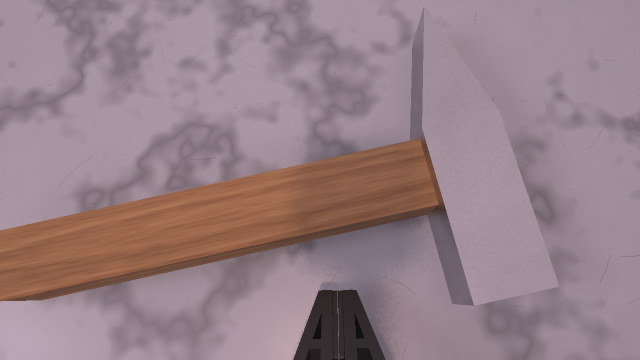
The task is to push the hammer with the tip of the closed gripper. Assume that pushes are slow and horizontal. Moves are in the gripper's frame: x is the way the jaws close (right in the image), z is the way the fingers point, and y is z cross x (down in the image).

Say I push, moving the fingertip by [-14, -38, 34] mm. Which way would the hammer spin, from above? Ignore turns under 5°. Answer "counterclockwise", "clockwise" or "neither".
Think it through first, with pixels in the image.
The push goes from [337, 309] to [296, 161].
In the image, it goes mostly up.
The center of mass is at [442, 181].
The push's line passes left of the center of mass.
Pushing up, left of the center of mass, turns it clockwise.
Answer: clockwise
